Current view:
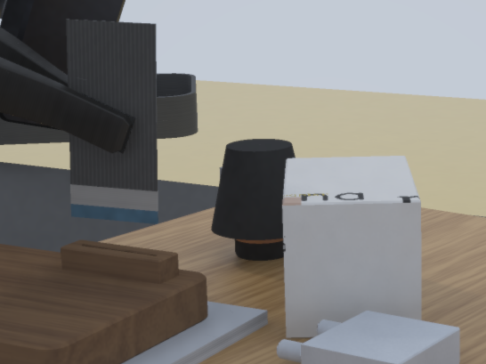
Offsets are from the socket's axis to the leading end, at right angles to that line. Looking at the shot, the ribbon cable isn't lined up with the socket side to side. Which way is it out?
Left
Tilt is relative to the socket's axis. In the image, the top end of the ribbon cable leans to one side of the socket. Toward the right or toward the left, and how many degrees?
Toward the right, 2°
